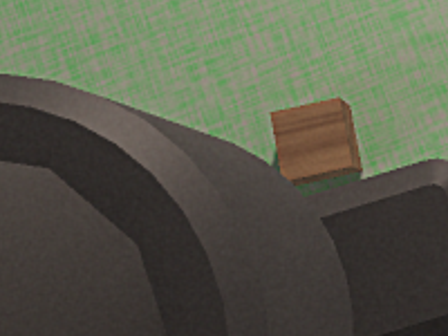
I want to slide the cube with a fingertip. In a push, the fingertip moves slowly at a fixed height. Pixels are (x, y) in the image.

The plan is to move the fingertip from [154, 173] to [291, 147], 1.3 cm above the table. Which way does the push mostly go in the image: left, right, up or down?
right

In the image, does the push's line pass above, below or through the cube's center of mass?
Through it

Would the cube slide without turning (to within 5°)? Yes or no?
Yes
